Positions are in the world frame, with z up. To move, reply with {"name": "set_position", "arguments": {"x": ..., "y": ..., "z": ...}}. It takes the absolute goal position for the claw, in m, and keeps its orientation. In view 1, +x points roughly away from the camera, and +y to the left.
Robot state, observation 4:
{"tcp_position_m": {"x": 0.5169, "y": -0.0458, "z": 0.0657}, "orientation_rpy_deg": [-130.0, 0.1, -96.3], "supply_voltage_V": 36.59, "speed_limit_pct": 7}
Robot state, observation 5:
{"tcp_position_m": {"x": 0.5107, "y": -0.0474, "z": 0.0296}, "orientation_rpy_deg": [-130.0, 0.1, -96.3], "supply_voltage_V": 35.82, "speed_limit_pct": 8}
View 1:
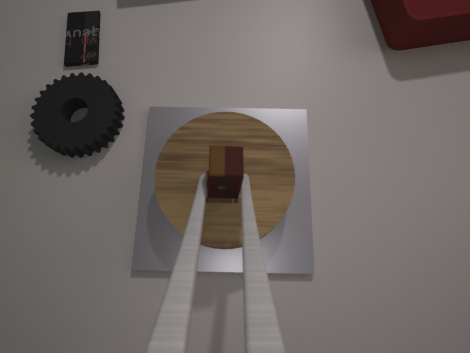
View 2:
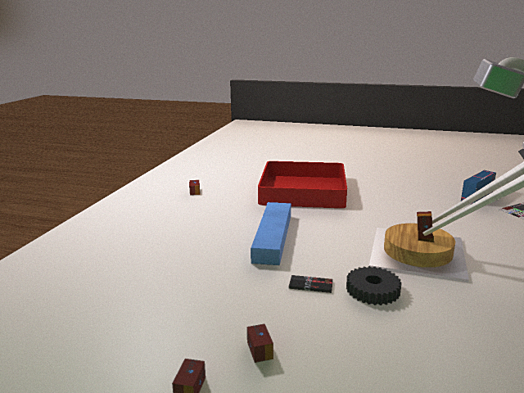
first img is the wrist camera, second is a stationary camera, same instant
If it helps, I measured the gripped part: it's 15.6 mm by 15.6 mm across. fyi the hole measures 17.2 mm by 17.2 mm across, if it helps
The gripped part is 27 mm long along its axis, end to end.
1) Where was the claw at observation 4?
{"x": 0.5169, "y": -0.0458, "z": 0.0657}
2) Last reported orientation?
[-130.0, 0.1, -96.3]
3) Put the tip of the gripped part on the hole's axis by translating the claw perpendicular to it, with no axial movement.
{"name": "set_position", "arguments": {"x": 0.5100, "y": -0.0468, "z": 0.0296}}
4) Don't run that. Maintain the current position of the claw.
{"name": "set_position", "arguments": {"x": 0.5107, "y": -0.0474, "z": 0.0296}}
